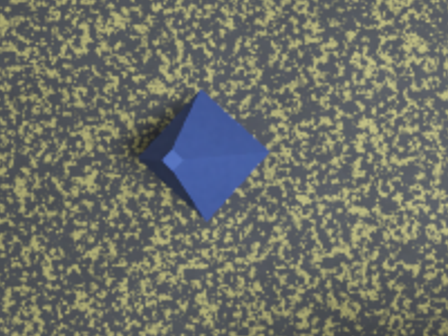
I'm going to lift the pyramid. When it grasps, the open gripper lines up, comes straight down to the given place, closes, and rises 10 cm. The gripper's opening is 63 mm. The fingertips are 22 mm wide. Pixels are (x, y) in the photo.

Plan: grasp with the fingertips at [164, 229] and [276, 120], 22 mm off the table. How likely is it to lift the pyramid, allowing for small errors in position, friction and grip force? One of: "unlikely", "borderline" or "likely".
likely
